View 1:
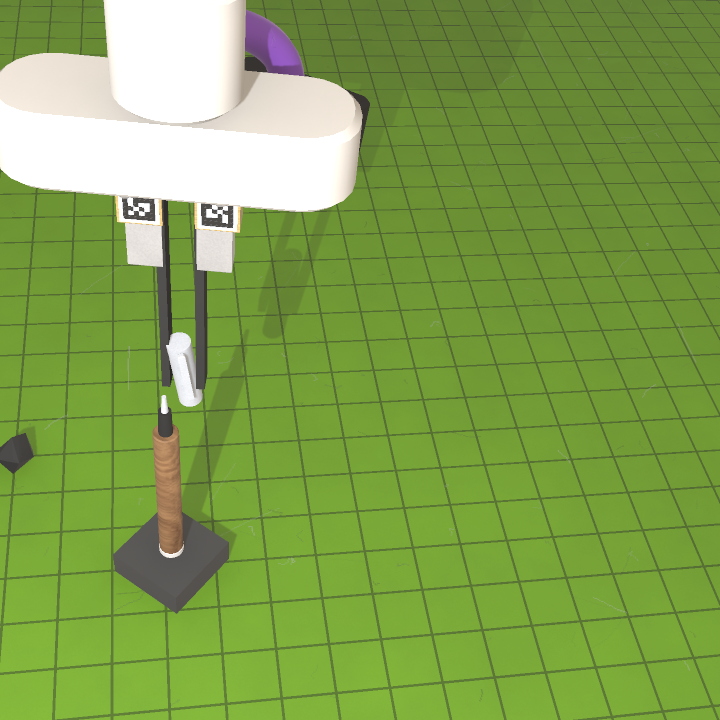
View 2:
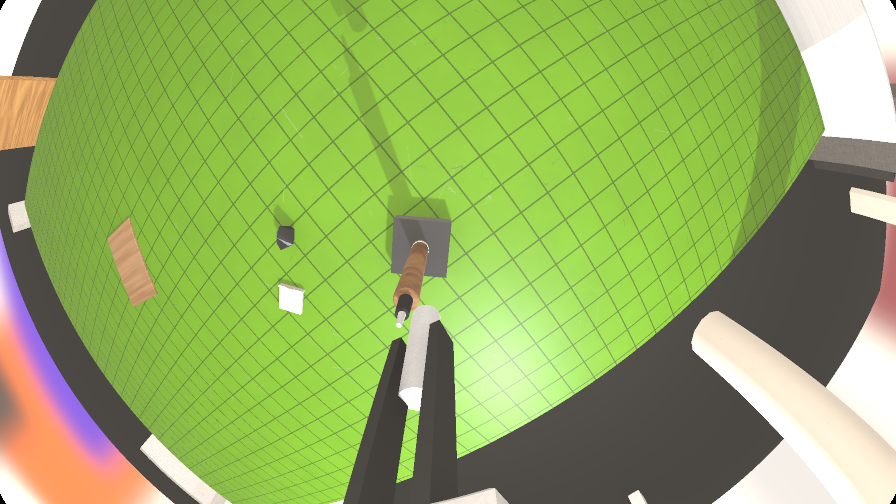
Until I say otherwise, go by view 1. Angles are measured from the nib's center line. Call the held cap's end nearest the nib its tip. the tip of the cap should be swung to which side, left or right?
left

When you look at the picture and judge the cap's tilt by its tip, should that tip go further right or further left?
The tip should go further left.

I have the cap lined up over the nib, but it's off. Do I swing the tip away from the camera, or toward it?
Toward the camera.

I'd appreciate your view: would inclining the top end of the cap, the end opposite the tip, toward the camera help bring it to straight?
No

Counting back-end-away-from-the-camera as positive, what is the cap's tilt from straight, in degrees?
-6.6 degrees

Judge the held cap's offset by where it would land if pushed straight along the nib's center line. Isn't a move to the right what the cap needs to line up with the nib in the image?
No

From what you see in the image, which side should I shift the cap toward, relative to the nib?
The left

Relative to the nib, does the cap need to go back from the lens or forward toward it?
Back from the lens, 2.5 mm.

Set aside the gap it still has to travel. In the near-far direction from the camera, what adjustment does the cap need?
Move it farther from the camera.
